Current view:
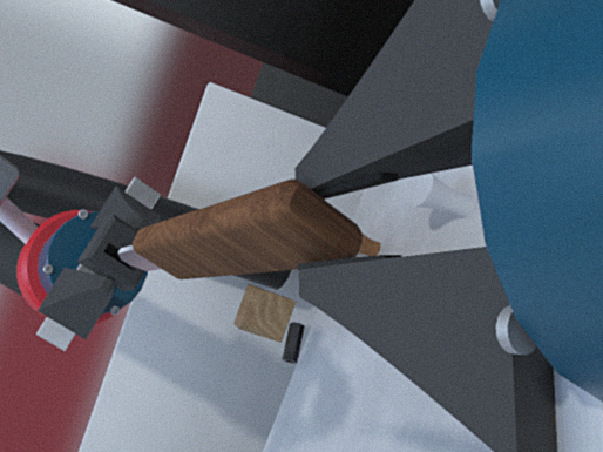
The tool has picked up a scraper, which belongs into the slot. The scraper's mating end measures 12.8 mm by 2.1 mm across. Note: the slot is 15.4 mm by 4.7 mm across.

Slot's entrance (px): [121, 257]
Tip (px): [126, 261]
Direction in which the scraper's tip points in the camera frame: [-0.40, 0.04, 0.92]

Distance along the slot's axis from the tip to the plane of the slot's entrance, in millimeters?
Unclear when looking along the axis: probably 12 to 38 mm. A look from the side would settle it.
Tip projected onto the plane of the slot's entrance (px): [114, 264]
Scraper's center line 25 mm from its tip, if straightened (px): [143, 257]

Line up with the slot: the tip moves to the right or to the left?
Right

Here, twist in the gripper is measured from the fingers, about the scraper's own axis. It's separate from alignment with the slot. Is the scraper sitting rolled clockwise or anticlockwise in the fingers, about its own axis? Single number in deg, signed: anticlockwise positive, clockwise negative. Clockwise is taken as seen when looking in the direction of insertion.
-31

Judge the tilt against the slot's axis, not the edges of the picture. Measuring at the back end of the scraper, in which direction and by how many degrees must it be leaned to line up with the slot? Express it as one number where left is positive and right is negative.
+7°

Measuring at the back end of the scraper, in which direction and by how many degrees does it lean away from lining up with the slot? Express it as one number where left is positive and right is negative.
-7°

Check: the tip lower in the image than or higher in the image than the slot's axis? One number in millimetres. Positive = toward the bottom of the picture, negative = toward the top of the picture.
3.1

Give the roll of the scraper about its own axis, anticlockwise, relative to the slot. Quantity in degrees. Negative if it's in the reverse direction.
2
